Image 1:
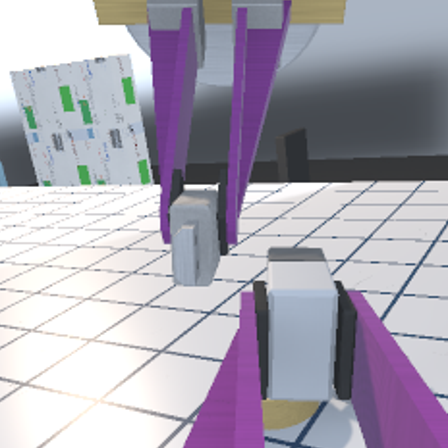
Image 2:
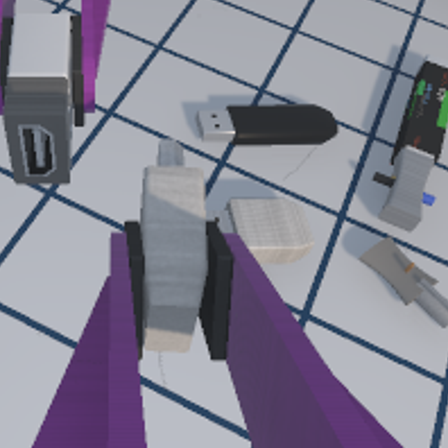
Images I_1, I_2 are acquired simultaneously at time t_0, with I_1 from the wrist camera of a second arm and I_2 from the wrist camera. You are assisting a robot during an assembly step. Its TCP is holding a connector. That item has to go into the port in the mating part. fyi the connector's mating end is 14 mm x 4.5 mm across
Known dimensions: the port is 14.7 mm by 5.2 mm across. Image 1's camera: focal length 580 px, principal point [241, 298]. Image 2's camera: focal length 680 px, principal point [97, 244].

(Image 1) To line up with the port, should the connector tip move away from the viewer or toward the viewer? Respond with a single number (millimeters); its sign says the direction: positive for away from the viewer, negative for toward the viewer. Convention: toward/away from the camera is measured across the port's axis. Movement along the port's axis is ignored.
+2.0
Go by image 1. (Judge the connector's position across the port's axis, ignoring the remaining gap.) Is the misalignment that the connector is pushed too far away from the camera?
No
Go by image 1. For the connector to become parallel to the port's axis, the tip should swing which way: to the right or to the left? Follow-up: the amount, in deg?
Right, 2 degrees
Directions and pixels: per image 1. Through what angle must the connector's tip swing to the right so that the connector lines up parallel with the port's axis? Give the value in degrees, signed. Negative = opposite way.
+2
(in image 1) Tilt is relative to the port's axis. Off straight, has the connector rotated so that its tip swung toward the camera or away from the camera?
Away from the camera
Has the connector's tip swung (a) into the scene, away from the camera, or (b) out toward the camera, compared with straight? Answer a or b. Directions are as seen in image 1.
a
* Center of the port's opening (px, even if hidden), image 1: [293, 294]
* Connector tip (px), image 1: [184, 258]
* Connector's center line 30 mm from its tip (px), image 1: [202, 225]
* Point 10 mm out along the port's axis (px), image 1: [291, 280]
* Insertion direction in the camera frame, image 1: [-0.04, 0.33, -0.94]
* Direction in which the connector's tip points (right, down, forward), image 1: [-0.08, 0.37, -0.92]
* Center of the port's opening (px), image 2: [38, 152]
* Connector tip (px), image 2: [168, 164]
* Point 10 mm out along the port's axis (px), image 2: [35, 192]
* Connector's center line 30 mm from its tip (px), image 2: [169, 305]
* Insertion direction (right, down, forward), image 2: [0.01, -0.85, 0.53]
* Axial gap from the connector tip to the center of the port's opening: 7.6 mm
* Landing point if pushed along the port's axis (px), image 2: [167, 133]
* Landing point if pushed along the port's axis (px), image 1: [179, 267]
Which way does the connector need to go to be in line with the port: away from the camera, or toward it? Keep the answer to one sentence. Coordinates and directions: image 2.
It needs to go away from the camera.
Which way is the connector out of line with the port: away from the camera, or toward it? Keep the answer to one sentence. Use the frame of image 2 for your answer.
It is out of line toward the camera.
